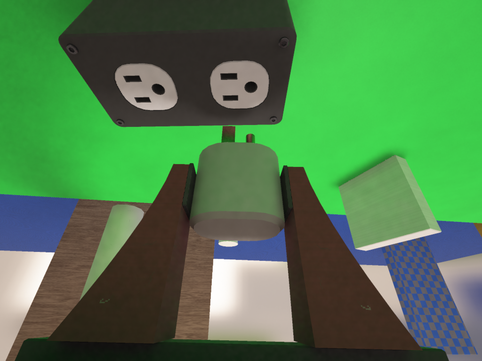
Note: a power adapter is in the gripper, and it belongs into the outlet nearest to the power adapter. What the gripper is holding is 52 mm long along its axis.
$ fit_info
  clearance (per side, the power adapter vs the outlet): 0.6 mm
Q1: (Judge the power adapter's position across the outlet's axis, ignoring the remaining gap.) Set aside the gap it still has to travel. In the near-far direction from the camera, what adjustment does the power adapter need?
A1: Move it nearer the camera.
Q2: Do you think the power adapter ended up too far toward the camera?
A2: No
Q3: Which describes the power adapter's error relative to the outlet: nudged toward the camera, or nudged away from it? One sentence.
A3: It's nudged away from the camera.
